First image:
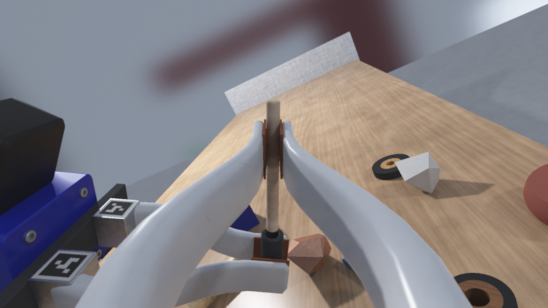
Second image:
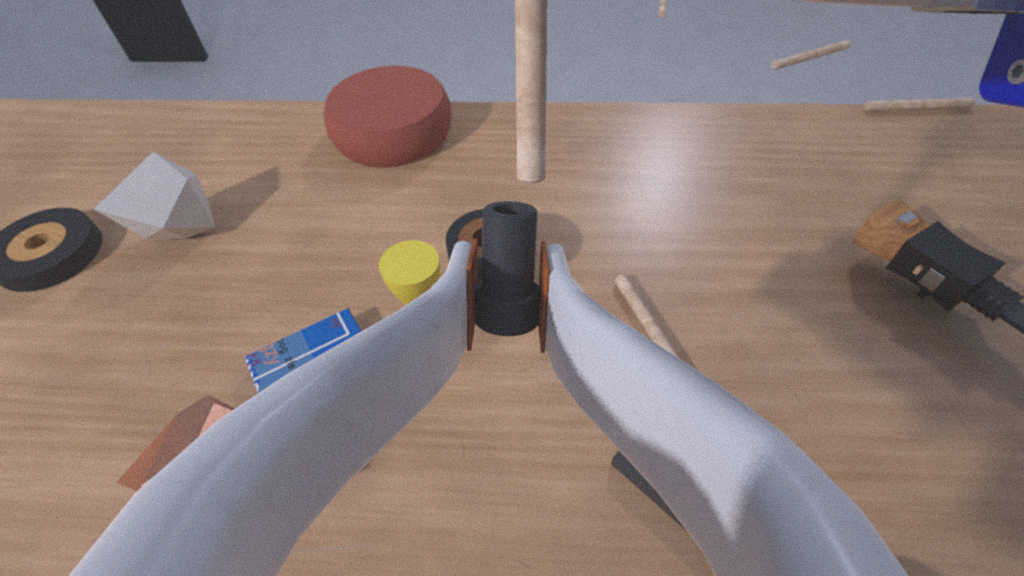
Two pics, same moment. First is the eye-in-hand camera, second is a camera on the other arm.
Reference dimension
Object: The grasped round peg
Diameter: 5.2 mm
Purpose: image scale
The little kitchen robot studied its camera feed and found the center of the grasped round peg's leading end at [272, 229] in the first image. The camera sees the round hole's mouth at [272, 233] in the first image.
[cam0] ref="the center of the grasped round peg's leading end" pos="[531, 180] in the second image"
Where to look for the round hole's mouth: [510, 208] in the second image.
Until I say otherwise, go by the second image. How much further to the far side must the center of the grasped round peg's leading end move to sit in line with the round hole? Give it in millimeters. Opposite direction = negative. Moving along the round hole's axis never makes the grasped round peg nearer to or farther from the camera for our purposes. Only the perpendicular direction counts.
-0.3

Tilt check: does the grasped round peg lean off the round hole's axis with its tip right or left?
right

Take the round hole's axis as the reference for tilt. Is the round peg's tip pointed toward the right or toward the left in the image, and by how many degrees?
Toward the right, 3°

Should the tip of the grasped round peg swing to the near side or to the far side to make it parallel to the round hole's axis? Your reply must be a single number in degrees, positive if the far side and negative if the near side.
0

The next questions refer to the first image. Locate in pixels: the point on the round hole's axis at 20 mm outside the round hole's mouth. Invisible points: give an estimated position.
[272, 196]

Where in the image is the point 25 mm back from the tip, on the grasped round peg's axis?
[272, 178]

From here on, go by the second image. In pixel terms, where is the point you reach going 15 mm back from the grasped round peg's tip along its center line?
[531, 93]

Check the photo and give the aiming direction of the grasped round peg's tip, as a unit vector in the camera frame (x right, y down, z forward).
[0.01, 0.90, 0.44]

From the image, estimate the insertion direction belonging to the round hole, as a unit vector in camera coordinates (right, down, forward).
[-0.03, 0.89, 0.45]

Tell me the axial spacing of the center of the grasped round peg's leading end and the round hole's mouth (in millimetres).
5.4 mm

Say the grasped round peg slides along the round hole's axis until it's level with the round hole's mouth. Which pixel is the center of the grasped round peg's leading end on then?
[530, 208]

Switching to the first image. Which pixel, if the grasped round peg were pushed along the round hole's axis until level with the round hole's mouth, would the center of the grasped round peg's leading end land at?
[272, 239]
